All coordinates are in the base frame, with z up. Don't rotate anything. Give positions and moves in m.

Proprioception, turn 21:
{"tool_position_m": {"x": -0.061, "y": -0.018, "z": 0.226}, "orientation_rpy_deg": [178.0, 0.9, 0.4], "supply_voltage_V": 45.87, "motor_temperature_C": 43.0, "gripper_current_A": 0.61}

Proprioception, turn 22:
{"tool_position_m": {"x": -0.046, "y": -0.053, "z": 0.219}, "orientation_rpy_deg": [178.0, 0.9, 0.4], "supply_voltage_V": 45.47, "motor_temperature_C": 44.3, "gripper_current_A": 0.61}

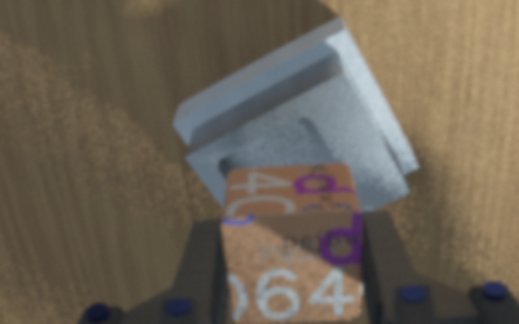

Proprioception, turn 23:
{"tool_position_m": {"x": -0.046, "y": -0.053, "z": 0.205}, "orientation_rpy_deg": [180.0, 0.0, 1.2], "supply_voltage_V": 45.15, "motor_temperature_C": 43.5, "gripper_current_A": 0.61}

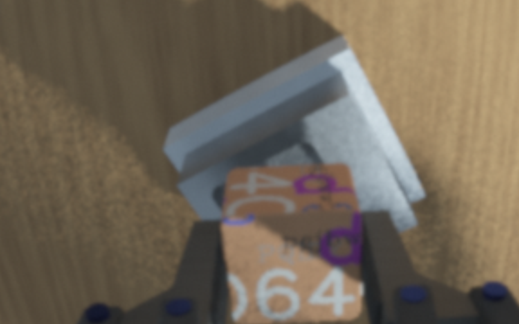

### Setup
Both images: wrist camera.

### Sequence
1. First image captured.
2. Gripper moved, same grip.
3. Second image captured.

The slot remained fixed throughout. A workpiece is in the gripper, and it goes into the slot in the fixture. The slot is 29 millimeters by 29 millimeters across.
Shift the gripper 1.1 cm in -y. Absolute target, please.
{"x": -0.046, "y": -0.064, "z": 0.205}
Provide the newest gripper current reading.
0.61 A
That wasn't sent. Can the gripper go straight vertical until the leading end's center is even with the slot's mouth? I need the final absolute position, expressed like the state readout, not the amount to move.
{"x": -0.046, "y": -0.053, "z": 0.192}
